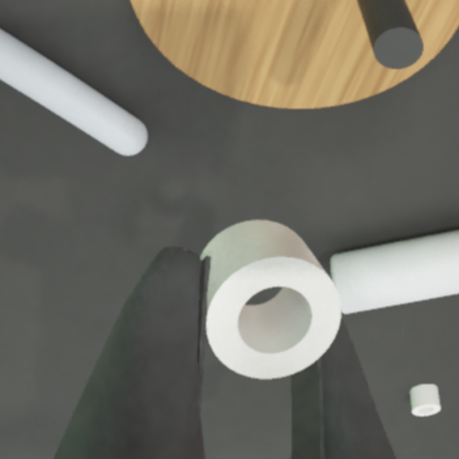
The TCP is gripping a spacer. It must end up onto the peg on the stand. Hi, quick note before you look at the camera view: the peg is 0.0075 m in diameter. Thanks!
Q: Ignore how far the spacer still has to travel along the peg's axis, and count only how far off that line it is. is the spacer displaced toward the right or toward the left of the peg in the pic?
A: toward the left
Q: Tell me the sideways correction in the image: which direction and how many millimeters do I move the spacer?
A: Right, 23.7 mm
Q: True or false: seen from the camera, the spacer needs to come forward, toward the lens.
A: True
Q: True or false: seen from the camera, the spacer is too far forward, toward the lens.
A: False
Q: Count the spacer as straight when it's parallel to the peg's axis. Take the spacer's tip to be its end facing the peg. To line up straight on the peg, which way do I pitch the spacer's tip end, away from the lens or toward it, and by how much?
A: Toward the lens, 28°
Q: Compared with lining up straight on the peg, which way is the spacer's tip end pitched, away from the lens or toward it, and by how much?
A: Away from the lens, 28°
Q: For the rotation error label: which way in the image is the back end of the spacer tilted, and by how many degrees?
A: Right, 16°
